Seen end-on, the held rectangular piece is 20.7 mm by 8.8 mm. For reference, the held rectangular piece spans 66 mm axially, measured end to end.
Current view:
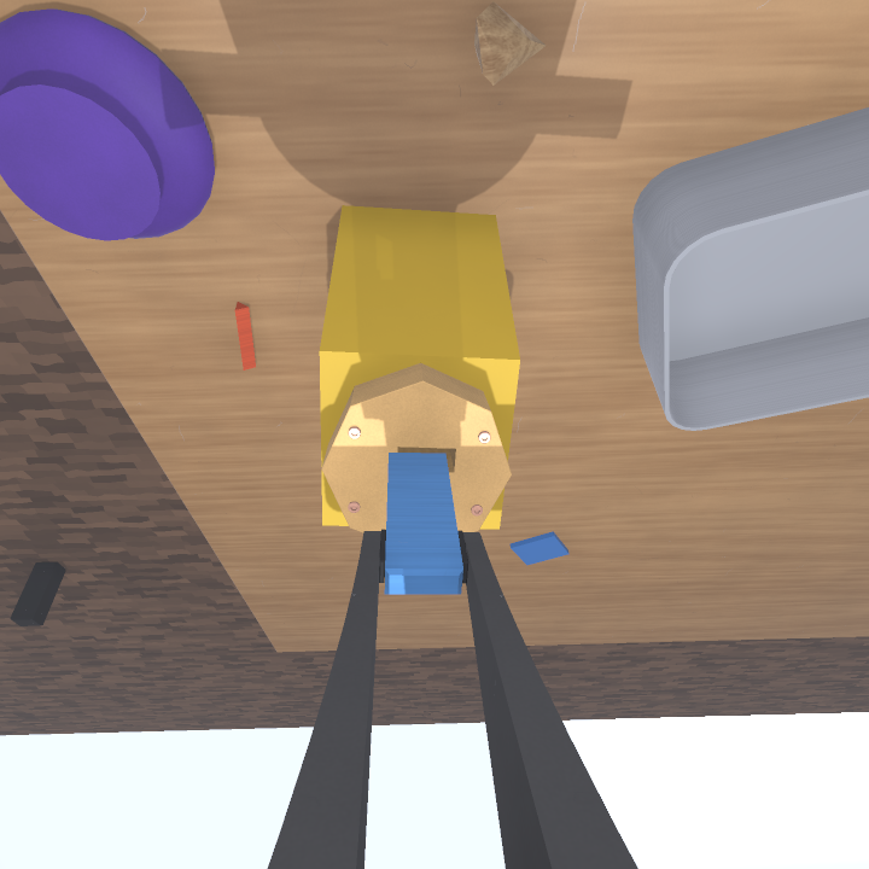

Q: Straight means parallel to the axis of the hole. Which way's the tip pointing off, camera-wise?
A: Toward the camera.

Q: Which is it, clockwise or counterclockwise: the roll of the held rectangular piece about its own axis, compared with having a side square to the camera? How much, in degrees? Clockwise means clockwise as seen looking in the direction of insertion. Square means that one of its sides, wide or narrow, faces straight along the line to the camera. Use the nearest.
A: 5° clockwise

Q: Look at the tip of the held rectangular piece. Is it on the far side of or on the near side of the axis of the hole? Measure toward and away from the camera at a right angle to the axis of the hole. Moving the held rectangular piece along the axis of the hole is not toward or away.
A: near side

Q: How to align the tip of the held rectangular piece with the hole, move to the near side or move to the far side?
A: far side

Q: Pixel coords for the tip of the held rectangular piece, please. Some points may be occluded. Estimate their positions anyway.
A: (416, 461)

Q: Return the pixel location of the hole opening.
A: (426, 459)

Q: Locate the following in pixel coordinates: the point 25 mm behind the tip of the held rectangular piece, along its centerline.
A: (419, 499)

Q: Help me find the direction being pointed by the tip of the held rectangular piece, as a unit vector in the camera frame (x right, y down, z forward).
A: [-0.06, -0.45, 0.89]

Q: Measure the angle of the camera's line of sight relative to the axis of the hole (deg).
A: 26

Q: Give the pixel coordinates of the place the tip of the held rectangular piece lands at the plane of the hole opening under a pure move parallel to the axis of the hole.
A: (416, 455)
